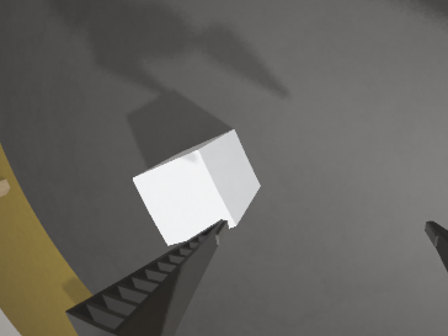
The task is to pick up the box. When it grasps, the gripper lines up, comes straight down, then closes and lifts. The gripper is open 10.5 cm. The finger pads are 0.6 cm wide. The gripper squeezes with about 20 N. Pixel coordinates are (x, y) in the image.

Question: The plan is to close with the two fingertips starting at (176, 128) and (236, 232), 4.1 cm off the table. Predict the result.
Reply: It's held firmly, and lifts cleanly.
